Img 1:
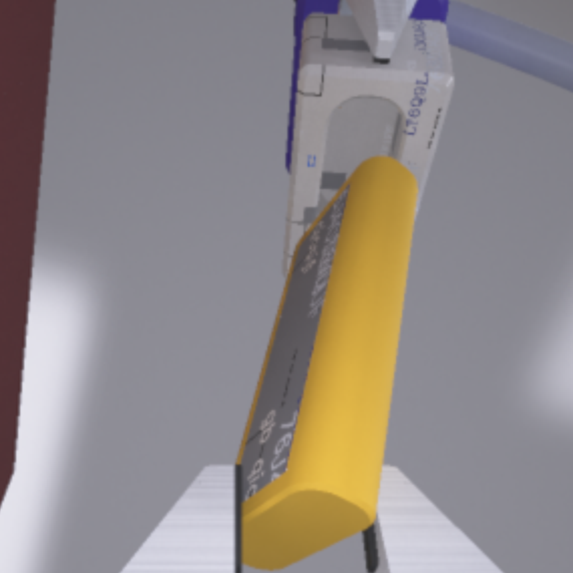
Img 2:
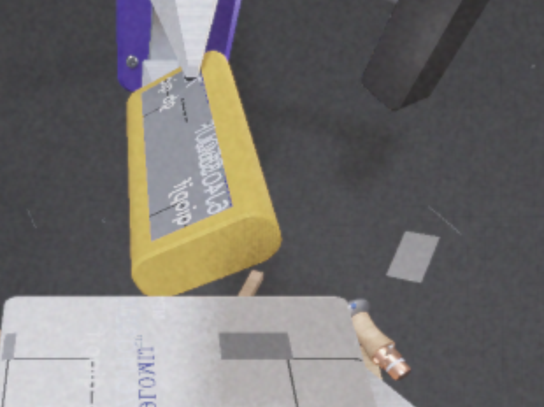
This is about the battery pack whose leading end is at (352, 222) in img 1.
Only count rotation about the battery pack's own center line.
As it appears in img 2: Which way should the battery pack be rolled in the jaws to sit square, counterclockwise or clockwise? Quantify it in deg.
clockwise, 29°
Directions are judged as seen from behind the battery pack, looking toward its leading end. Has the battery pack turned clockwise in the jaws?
yes
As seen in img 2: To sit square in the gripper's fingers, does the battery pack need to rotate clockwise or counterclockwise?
clockwise
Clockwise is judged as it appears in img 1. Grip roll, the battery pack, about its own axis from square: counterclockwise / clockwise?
clockwise
